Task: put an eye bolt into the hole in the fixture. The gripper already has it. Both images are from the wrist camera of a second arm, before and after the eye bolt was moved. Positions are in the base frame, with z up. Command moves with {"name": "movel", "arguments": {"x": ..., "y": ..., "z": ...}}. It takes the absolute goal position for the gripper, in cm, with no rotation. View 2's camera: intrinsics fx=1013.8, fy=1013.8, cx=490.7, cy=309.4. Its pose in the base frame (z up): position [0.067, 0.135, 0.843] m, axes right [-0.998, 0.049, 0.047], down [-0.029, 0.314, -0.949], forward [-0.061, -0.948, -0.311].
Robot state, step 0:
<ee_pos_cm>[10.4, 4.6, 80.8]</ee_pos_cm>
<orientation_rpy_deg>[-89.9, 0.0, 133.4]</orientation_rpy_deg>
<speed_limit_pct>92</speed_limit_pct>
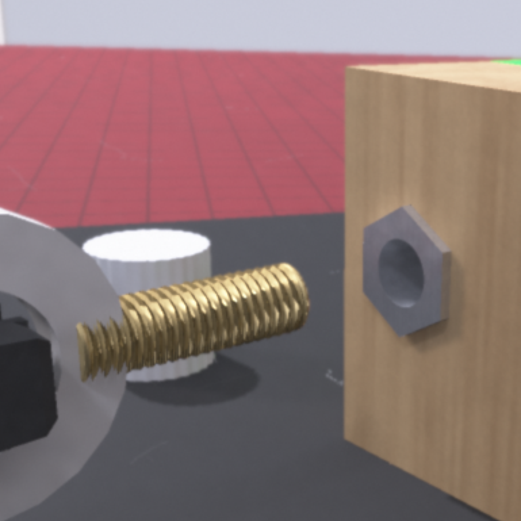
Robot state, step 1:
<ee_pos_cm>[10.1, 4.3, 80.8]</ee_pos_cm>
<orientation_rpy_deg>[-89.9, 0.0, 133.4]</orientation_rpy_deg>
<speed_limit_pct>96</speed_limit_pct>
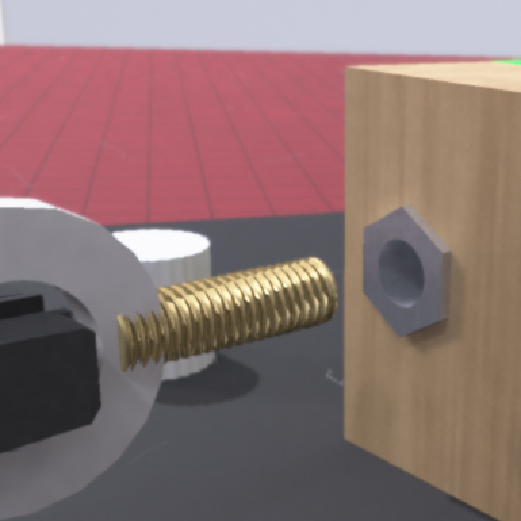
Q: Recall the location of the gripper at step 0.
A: [10.4, 4.6, 80.8]
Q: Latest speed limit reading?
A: 96%
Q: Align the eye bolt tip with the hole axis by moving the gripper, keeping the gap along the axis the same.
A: {"name": "movel", "arguments": {"x": 10.1, "y": 4.3, "z": 80.8}}
